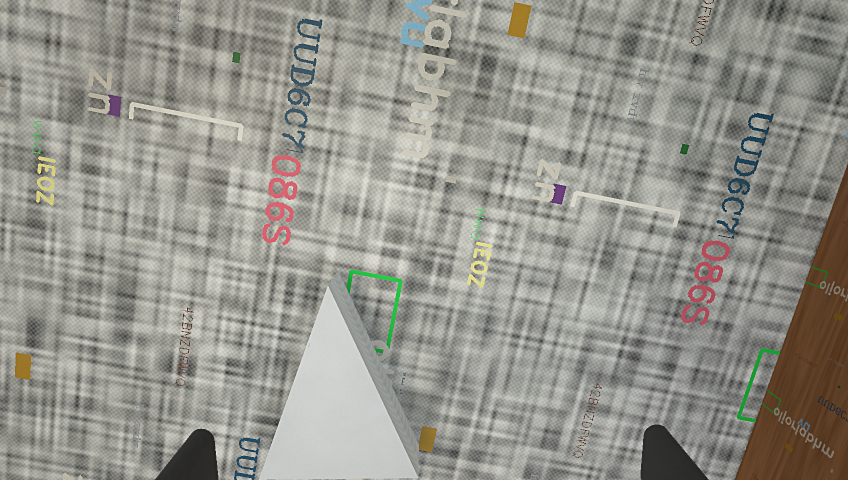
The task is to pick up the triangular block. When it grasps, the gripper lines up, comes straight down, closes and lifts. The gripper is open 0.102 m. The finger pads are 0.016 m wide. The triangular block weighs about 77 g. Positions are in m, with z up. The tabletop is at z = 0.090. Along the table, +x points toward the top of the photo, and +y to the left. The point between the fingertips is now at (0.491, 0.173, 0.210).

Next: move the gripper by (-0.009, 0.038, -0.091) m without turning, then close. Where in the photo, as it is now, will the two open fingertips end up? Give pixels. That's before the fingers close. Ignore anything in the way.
(215, 343) and (456, 340)

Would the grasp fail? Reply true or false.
true
